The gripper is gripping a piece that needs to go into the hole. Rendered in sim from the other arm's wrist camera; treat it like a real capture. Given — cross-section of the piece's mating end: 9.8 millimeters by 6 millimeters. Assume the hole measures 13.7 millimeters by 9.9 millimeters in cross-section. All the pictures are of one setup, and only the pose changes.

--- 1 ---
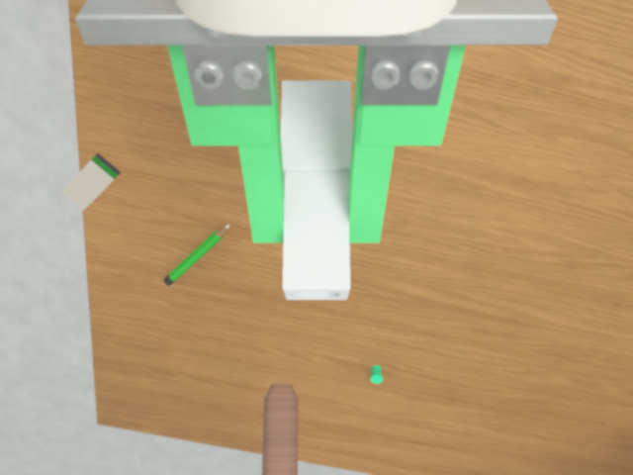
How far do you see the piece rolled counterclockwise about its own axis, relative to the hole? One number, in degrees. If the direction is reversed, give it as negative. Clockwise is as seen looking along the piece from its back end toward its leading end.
0

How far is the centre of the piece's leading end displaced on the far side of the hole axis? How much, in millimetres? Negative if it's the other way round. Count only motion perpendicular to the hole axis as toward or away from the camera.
+8.3

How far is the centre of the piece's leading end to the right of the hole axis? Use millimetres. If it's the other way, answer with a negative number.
-9.9
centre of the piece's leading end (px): [281, 384]
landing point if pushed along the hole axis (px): [283, 300]

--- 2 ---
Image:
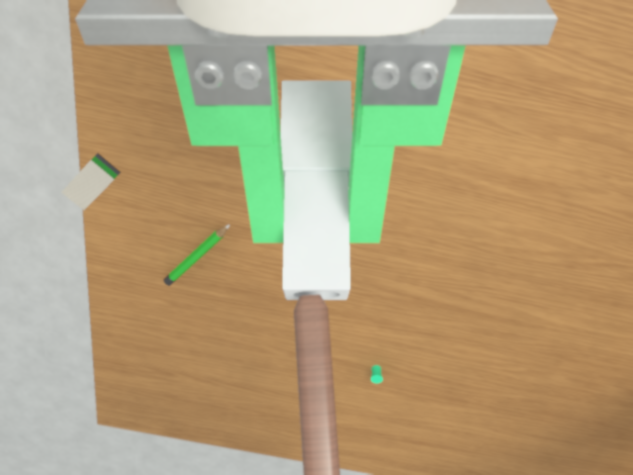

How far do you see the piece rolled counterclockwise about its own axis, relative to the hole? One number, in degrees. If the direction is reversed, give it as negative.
0

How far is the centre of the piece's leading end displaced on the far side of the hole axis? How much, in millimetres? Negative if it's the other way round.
-4.0

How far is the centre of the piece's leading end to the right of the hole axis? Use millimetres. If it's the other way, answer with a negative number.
-1.9
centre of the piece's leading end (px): [309, 295]
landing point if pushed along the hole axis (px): [309, 292]

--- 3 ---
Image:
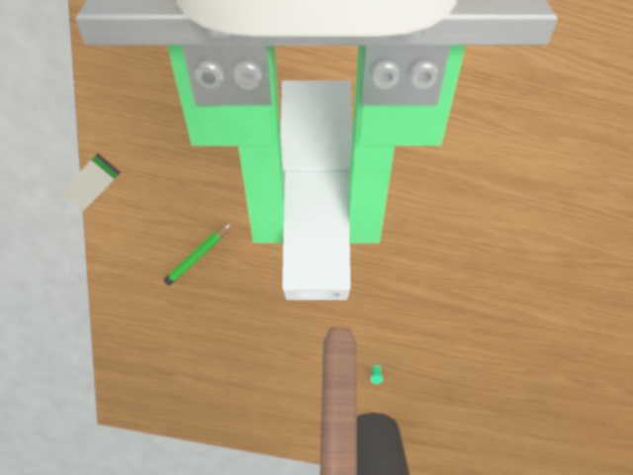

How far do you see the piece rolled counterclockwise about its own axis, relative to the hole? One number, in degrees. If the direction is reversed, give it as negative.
-26

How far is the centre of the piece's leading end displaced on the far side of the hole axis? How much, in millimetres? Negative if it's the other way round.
-2.5

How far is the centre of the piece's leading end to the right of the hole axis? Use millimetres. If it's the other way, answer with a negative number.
+6.7
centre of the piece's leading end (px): [340, 328]
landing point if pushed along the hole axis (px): [339, 292]

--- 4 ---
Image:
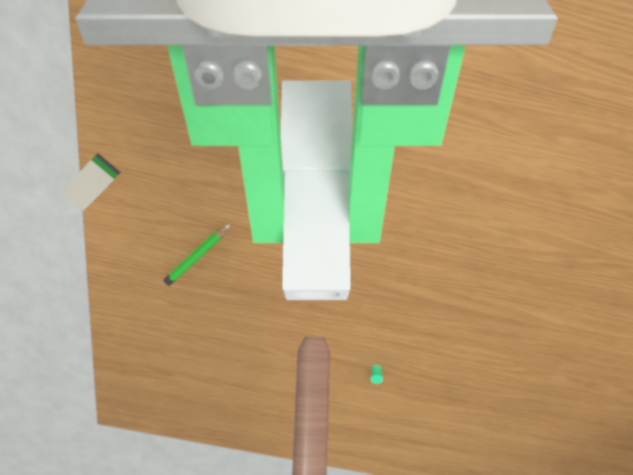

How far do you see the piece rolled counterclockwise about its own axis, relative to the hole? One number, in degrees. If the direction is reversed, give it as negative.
-22

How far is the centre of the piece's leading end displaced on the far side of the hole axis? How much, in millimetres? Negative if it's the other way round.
+3.9

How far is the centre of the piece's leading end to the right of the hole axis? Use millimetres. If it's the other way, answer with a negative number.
-0.6
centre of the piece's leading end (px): [314, 336]
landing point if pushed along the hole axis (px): [314, 297]

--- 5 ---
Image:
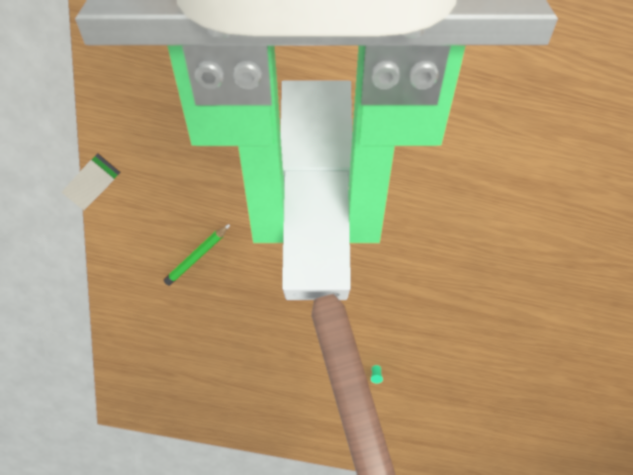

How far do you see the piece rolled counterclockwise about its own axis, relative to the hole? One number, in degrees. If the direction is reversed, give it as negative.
0

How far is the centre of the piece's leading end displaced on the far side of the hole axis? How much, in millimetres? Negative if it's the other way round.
-4.5

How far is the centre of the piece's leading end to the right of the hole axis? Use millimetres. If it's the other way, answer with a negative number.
+2.2
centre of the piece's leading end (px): [324, 296]
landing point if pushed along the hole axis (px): [323, 291]
